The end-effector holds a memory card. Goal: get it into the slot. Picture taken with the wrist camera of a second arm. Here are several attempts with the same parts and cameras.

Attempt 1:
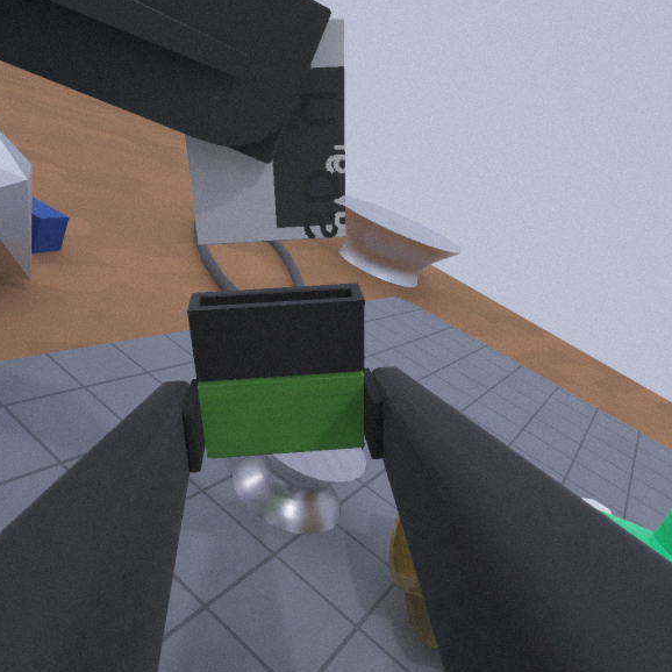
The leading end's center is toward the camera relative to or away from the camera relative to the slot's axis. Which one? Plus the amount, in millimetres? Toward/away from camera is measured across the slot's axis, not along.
0.0 mm
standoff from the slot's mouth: 10.2 mm

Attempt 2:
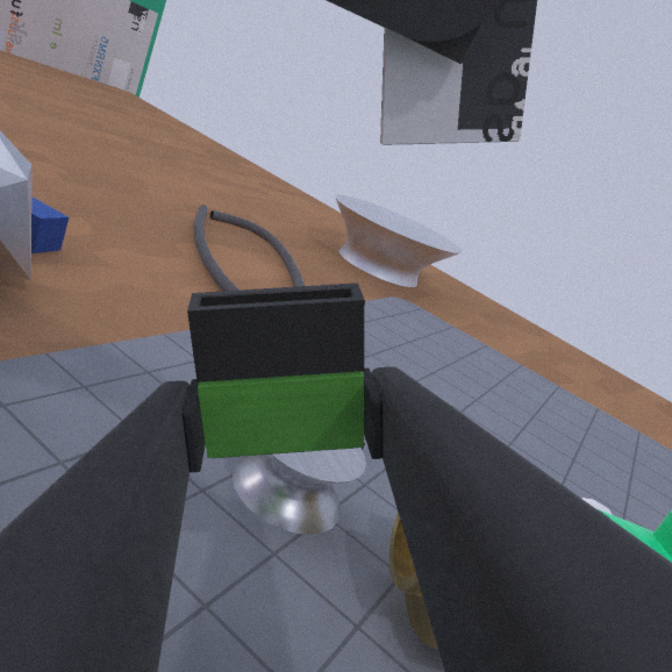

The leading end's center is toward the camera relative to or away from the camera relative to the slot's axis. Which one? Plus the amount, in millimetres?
away, 15.3 mm
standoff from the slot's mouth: 22.4 mm

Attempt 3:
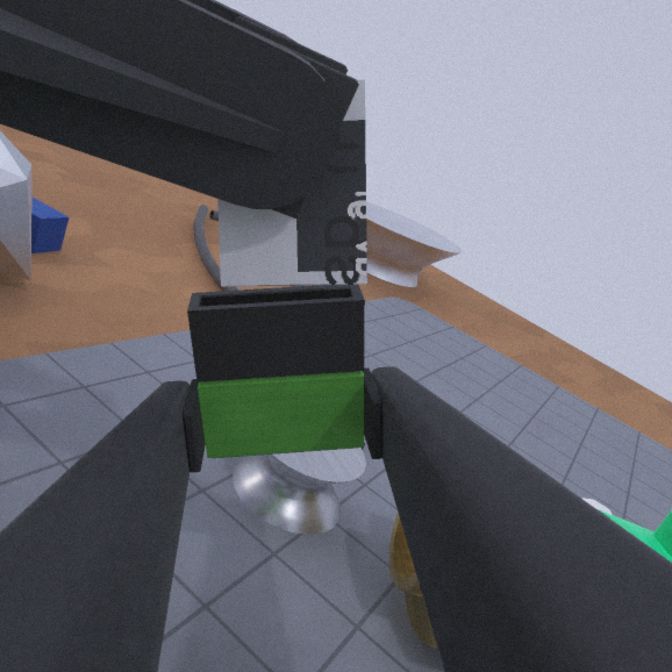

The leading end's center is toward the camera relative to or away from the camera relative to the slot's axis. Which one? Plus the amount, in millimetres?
toward, 3.5 mm
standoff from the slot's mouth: 3.3 mm
